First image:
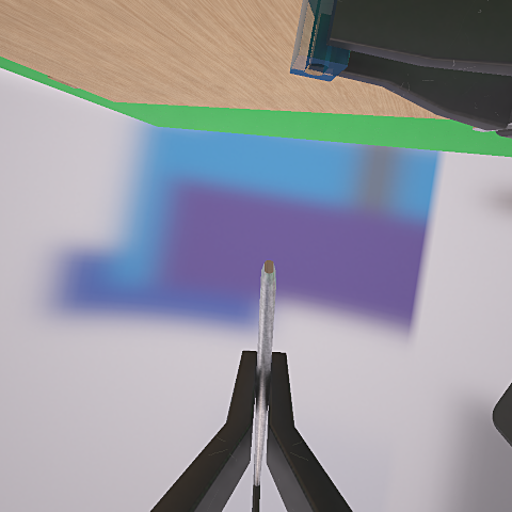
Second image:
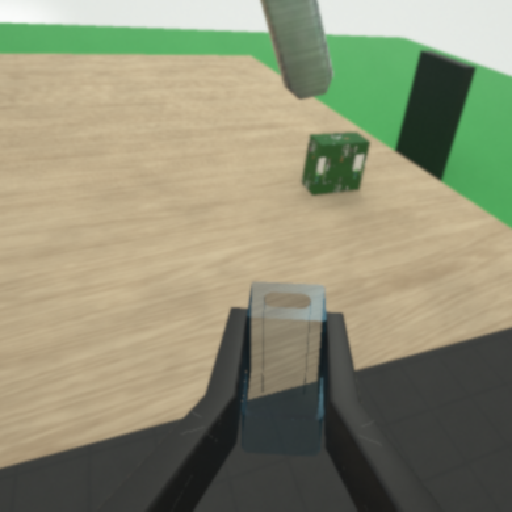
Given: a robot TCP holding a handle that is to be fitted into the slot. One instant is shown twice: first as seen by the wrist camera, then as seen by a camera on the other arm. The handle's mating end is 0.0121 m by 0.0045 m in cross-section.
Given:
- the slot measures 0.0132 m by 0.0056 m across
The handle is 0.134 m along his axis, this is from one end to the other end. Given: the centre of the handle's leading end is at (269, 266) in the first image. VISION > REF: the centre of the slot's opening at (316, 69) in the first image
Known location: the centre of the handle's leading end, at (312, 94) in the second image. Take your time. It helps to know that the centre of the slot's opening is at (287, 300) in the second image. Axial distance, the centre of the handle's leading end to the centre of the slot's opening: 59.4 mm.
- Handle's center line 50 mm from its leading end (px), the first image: (262, 392)
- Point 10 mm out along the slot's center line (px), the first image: (309, 103)
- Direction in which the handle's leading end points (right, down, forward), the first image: [0.06, -0.94, -0.35]
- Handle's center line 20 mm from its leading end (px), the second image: (292, 14)
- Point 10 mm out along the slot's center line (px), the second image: (288, 271)
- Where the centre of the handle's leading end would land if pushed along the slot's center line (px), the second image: (300, 292)
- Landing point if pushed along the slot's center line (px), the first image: (306, 64)
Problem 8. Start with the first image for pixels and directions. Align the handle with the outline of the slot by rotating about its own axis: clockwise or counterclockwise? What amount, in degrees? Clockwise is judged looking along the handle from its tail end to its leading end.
Clockwise, 2°
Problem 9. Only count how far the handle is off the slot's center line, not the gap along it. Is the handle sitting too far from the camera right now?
No
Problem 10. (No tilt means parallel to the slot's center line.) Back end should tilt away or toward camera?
toward
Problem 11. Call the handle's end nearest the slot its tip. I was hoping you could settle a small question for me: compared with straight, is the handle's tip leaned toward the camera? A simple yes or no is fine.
Yes
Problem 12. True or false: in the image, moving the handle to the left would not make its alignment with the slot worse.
False
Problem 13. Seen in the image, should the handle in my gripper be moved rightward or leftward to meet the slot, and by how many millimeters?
Rightward, 3 mm
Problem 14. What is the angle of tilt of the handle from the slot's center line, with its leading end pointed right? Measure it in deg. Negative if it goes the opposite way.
-6
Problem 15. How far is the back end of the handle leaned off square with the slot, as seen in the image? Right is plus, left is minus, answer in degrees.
6°
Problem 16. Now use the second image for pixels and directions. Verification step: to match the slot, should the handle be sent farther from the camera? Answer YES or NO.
NO
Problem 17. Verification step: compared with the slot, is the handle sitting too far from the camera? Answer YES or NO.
YES
